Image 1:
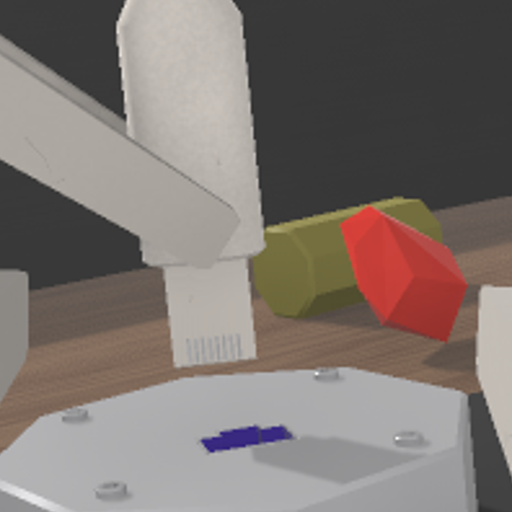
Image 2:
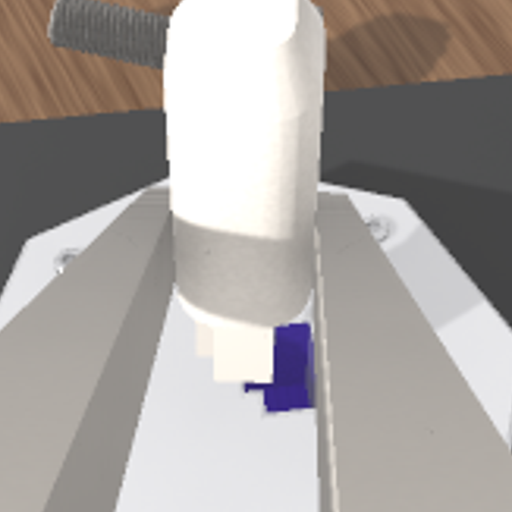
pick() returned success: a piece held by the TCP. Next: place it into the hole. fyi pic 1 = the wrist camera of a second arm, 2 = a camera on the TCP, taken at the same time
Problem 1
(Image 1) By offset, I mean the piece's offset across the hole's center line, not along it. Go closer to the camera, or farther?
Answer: Closer.

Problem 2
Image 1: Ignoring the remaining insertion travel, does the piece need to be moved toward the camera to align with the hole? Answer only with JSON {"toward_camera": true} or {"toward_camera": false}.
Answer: {"toward_camera": true}

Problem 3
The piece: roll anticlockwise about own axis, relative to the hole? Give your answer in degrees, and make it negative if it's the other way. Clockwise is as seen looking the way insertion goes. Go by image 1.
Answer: -10.0

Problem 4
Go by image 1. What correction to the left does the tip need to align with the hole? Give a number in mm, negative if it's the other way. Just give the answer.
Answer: -3
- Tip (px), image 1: (215, 358)
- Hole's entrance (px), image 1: (247, 438)
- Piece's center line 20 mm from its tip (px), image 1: (200, 220)
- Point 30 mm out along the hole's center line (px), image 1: (224, 228)
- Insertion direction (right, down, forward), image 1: [0.10, 0.99, 0.14]
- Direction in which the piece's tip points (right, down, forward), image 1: [0.10, 0.99, 0.14]
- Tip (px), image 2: (245, 340)
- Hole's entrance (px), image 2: (288, 366)
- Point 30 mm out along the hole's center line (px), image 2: (294, 219)
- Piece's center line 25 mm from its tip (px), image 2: (245, 208)
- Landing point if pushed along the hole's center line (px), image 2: (245, 388)
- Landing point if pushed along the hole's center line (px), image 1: (223, 431)

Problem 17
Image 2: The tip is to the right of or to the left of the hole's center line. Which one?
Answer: Left

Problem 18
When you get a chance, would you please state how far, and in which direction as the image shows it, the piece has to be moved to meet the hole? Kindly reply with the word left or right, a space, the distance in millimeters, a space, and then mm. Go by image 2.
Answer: right 5 mm
